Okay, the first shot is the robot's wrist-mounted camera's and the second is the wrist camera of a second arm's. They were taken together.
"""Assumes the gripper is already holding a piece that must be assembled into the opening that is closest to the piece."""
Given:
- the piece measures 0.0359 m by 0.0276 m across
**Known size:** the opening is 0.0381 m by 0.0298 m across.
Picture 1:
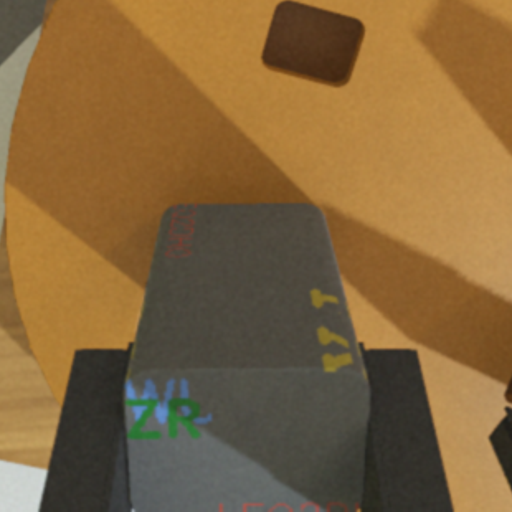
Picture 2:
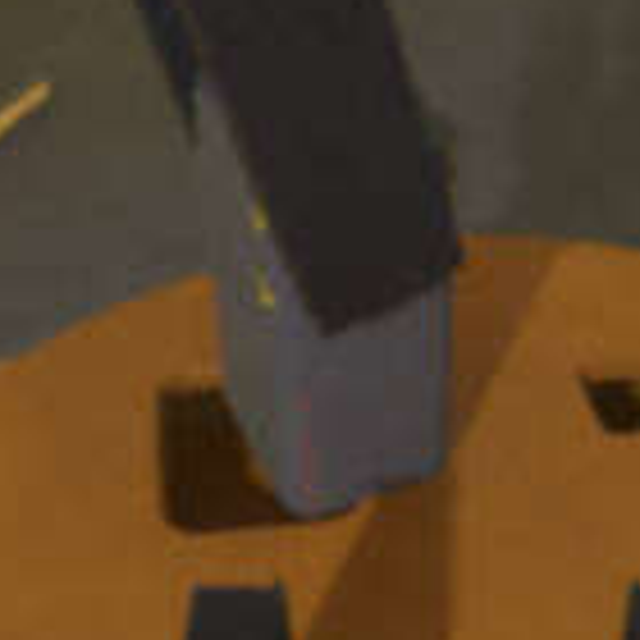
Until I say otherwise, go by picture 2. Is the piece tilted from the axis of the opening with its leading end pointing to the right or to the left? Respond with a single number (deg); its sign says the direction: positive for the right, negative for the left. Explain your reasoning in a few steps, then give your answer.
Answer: Leading end at (332, 426)
10 mm back along its center line: (330, 379)
If it were straight, that would be at (330, 379)
The difference has a component of 0.0 px to the left
At about 6.34 px/mm, that's 0.0 / 6.34 = 0.0 mm
Its rear end leans asin(0.0 / 10) = 0° that way
Final answer: 0

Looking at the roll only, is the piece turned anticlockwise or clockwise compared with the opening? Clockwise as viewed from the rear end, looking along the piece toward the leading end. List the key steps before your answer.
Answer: Across its leading end, its midline runs from (252, 450) to (408, 403)
Matched to the opening, that would run from (247, 435) to (415, 417)
So it's rolled about 15° anticlockwise
Final answer: anticlockwise

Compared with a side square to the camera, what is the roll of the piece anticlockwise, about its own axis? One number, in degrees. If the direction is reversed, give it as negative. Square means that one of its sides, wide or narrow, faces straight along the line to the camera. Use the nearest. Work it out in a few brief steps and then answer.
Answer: Across its leading end, its midline runs from (252, 450) to (408, 403)
Square to the camera, that would run from (247, 430) to (416, 423)
So it's rolled about 21° anticlockwise
Final answer: +21

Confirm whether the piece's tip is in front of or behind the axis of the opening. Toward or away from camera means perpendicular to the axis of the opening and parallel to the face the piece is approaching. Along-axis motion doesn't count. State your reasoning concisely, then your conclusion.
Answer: Picture 2: leading end at (332, 426), opening at (254, 439)
Picture 1: leading end at (243, 260), opening at (231, 310)
Let g be the gap along the axis, d the offset away from picture 2's camera, and s the offset to the right in picture 2
s ≈ 12.8 mm
In picture 2 it looks 0.8 mm out along the axis: 0.75 g + 0.67 d - 0.03 s = 0.8
In picture 1 it looks 2.4 mm across the axis (right is positive): -0.95 d + 0.31 s = 2.4
Solving: g = 0.1 mm, d = 1.7 mm
Final answer: behind

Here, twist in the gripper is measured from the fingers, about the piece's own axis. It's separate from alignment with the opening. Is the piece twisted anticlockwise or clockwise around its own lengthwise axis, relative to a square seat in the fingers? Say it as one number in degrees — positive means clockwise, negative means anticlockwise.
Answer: 0
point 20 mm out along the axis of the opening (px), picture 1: (231, 363)
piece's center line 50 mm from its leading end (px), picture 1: (246, 411)
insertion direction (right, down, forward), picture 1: [-0.01, -0.30, 0.95]
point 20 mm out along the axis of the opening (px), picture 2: (244, 341)
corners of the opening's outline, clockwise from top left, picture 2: (160, 374), (330, 358), (363, 512), (166, 533)
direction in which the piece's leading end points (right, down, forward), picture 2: [-0.03, 0.85, 0.53]
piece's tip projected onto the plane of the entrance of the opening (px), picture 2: (332, 427)
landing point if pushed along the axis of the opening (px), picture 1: (243, 260)

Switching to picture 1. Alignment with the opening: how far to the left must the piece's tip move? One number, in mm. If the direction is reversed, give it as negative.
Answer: +2.6

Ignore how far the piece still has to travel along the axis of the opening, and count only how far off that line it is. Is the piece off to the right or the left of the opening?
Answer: It's off to the right.

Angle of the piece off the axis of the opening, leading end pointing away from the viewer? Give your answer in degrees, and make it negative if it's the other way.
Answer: 0
